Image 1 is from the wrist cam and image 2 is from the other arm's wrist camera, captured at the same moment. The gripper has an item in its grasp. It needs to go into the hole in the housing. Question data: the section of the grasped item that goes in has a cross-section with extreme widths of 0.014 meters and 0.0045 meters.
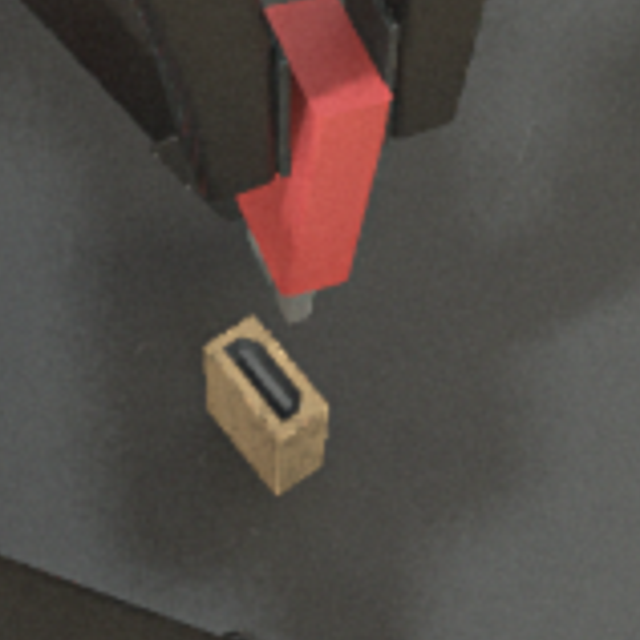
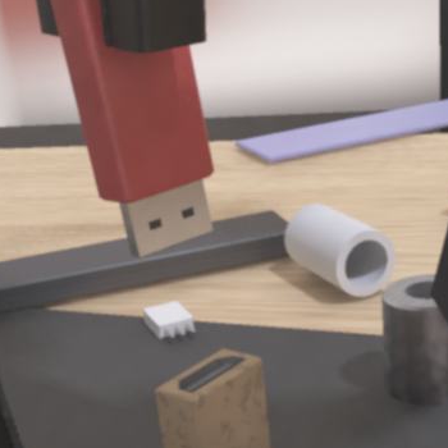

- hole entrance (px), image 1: [266, 375]
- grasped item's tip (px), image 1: [283, 277]
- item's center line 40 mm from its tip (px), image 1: [321, 79]
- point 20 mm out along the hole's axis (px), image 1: [268, 309]
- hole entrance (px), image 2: [209, 372]
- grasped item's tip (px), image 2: [170, 243]
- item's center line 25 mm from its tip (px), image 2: [134, 81]
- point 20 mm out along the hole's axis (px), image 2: [194, 259]
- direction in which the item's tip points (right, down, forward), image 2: [0.19, 0.89, 0.42]
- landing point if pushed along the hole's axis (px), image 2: [187, 372]
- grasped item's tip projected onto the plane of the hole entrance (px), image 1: [279, 355]
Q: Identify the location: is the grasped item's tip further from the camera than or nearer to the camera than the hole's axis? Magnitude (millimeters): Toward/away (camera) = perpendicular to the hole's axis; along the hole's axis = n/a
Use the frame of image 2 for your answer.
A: further, 1.3 mm
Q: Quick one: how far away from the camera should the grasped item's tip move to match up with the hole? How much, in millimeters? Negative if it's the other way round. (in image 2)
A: -1.3
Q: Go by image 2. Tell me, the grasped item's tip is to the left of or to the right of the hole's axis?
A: left
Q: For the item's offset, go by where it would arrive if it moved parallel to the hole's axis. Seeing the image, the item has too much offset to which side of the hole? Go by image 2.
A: The left
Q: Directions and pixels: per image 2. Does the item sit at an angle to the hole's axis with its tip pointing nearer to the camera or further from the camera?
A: nearer
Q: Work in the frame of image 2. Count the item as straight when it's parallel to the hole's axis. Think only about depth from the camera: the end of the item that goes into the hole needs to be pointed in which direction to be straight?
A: Away from the camera
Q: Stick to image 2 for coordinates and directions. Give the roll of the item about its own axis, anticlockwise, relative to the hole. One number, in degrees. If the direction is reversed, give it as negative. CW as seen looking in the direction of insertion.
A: -15.4
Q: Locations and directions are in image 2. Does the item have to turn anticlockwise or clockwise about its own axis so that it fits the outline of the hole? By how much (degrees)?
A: anticlockwise, 15.4°
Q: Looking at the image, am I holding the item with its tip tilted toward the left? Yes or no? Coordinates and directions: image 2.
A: No
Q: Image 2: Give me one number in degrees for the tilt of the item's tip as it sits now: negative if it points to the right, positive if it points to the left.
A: -4.7°
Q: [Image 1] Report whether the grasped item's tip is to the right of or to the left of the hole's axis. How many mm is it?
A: right, 1.7 mm
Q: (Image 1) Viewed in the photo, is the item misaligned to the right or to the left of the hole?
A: Right
